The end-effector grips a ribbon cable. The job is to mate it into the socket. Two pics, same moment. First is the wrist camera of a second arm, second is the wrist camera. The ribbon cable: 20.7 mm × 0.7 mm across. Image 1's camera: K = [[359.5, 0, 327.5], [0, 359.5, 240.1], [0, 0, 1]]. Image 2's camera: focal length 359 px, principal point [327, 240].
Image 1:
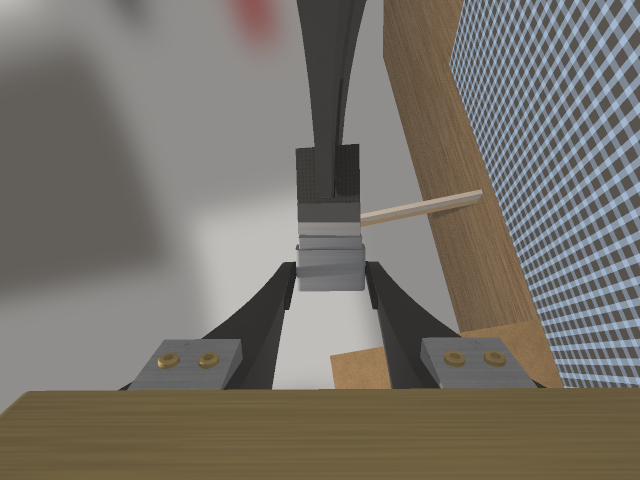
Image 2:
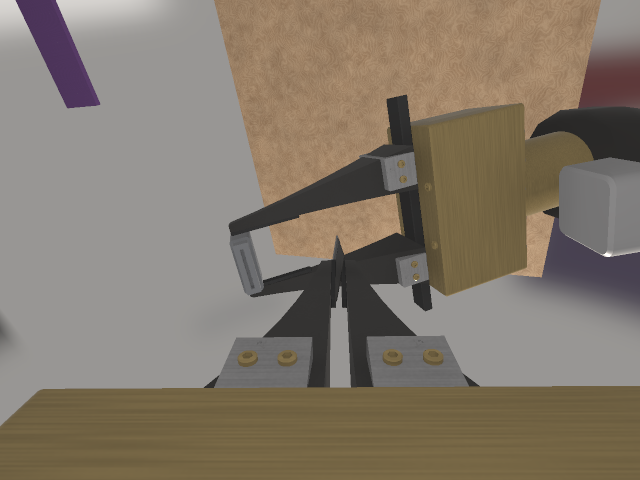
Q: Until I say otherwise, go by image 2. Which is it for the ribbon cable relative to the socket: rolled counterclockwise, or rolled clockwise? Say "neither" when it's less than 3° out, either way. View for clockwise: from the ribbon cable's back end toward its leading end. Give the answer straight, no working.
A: clockwise

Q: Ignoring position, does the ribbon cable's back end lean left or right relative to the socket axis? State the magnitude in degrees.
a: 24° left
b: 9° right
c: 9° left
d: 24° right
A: c

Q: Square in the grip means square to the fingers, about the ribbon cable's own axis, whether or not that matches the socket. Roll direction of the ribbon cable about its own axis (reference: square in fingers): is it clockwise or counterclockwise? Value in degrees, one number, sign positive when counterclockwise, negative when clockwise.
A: -10

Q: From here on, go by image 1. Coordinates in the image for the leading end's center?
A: [328, 234]

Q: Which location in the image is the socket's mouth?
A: [330, 235]

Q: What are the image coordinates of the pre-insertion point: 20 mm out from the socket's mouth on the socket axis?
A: [329, 189]

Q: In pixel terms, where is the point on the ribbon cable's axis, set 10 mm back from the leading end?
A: [327, 203]

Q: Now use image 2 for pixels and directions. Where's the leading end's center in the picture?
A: [333, 255]

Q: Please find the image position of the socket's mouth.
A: [247, 269]

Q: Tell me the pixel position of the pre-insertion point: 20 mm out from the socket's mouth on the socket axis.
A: [248, 285]

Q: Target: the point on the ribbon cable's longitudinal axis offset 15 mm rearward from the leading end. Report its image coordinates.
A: [337, 267]

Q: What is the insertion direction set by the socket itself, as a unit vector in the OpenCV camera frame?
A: [-0.23, -0.28, 0.93]

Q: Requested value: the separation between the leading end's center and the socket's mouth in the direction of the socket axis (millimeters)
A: 11.5

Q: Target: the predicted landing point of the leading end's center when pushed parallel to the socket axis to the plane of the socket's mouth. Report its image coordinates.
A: [328, 248]

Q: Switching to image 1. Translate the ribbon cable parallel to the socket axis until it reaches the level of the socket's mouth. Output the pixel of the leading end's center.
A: [328, 269]
